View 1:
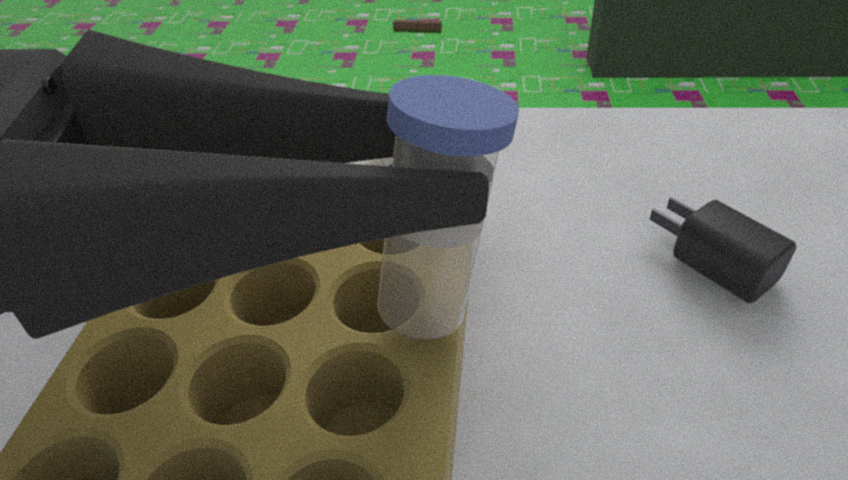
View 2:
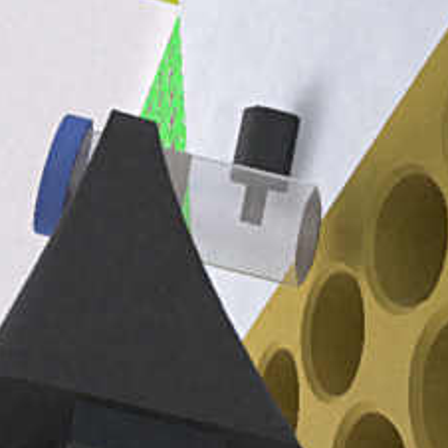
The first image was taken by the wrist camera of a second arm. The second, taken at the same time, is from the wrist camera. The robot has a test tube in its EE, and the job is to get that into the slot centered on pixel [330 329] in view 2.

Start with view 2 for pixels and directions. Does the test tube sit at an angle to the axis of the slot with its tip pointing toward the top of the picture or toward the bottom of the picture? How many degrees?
1° down
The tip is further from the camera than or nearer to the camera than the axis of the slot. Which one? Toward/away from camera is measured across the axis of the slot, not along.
Further
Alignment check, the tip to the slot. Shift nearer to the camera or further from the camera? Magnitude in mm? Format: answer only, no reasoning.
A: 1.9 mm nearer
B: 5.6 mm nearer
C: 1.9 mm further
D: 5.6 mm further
A
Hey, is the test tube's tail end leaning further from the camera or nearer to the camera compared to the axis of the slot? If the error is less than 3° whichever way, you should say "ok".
Further
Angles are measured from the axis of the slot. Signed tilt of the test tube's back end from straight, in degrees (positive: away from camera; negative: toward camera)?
+12°
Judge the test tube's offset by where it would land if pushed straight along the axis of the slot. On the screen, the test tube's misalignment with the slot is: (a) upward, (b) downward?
(a) upward
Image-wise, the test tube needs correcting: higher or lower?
Lower
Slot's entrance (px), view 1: (375, 295)
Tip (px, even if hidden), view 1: (420, 310)
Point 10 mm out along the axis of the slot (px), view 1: (373, 276)
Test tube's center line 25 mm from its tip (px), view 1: (430, 250)
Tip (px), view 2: (308, 235)
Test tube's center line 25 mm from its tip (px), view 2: (221, 213)
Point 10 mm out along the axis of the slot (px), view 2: (296, 322)
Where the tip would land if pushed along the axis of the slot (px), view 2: (338, 242)
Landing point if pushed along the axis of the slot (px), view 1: (421, 328)
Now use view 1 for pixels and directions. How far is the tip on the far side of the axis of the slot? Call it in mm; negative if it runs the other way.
-17.5
